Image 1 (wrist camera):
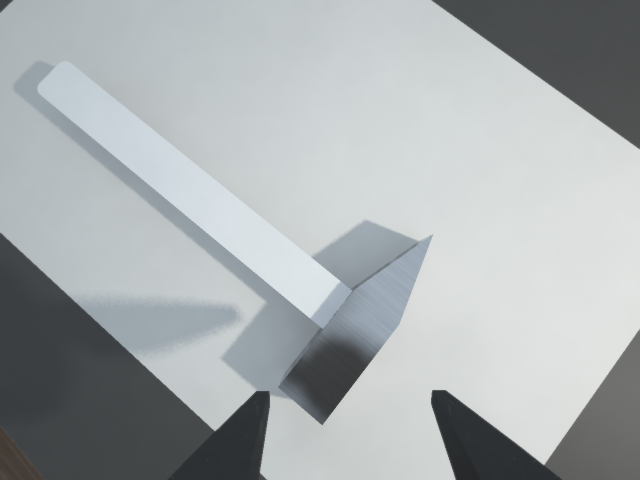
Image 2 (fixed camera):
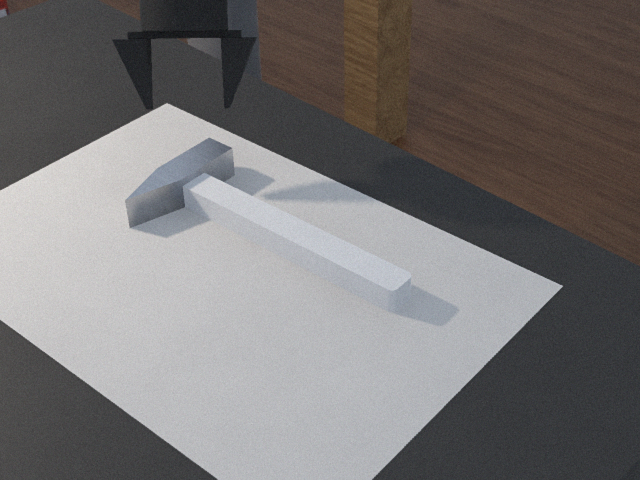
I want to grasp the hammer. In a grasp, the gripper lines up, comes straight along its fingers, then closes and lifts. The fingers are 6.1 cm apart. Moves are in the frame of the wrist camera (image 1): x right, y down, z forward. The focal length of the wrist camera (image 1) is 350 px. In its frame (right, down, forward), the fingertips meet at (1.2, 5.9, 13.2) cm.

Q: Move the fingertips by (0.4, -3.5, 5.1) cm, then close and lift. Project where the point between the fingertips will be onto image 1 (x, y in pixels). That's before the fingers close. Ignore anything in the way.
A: (348, 285)

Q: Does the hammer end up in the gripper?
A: No

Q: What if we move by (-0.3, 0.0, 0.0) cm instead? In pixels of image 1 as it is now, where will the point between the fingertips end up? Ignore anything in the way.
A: (341, 396)

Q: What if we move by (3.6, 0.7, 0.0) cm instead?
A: (445, 414)

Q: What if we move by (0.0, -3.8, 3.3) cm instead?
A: (344, 284)
